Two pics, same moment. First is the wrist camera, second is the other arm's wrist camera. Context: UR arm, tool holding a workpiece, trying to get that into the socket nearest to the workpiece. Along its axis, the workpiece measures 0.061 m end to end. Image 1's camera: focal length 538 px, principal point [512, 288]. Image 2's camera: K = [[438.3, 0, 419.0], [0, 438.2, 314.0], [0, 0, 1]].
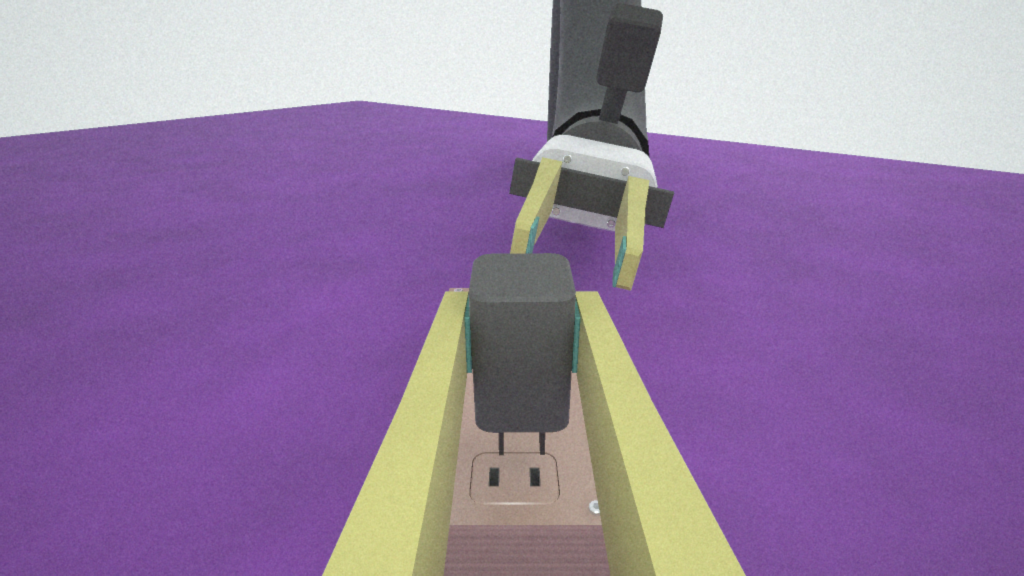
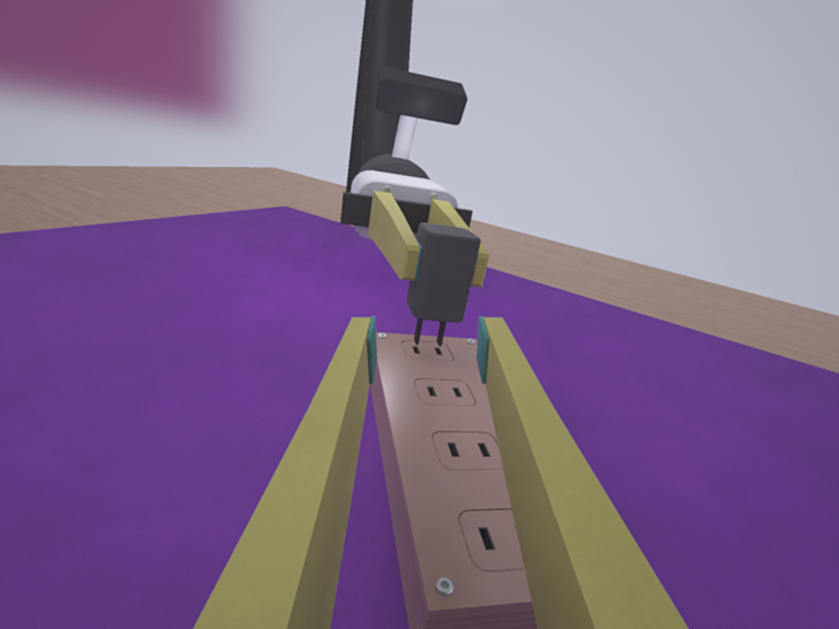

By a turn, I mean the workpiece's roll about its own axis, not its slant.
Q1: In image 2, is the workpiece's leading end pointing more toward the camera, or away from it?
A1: Away
